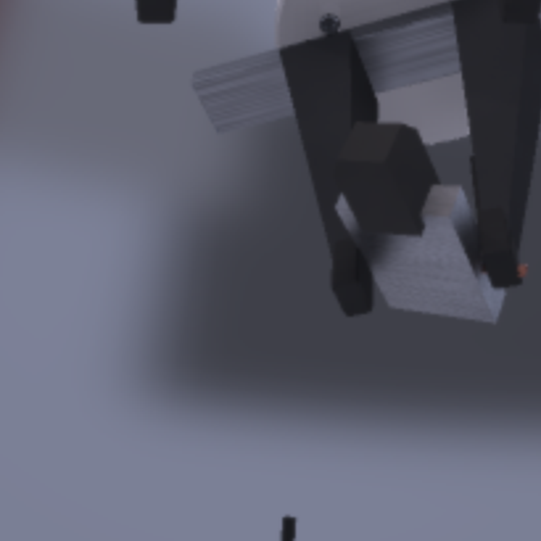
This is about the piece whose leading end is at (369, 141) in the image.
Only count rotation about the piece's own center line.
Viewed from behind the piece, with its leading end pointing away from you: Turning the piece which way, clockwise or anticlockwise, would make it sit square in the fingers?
Clockwise

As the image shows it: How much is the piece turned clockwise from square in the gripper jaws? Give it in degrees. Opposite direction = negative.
22

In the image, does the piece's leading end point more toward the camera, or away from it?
Toward

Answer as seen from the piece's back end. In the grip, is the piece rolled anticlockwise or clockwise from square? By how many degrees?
22° anticlockwise

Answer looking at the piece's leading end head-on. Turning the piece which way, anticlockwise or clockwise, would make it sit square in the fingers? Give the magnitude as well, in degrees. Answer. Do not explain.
22° anticlockwise
